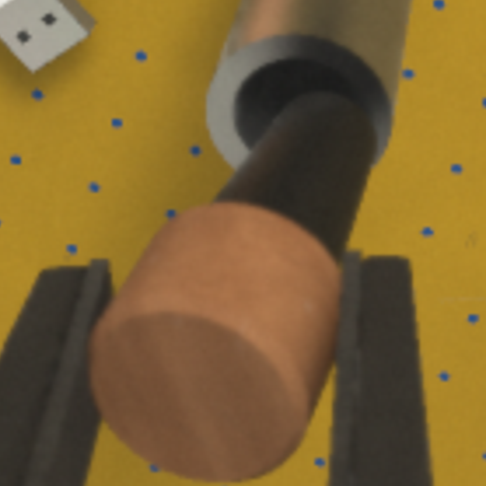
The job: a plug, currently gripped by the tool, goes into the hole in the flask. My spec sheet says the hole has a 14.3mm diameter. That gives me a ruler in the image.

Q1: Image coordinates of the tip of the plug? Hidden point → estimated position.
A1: (327, 137)
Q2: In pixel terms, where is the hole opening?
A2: (299, 116)
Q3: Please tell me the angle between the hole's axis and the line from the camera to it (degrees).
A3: 33 degrees
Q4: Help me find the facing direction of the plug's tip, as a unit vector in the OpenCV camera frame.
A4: [0.21, -0.39, 0.90]
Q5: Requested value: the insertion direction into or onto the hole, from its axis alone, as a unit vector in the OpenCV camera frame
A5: [0.05, -0.39, 0.92]
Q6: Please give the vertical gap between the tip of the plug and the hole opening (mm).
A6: 4.1 mm
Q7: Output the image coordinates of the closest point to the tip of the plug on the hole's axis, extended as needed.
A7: (293, 137)
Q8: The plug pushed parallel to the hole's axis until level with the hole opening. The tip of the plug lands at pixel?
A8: (331, 116)
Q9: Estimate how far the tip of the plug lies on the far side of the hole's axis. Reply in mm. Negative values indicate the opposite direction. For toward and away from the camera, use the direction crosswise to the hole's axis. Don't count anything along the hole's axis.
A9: -0.9
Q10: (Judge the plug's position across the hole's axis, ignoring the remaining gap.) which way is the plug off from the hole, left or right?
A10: right
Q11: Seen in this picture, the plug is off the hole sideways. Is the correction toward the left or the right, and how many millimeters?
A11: Toward the left, 3.4 mm
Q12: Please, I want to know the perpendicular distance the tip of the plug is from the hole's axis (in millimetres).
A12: 3.5 mm
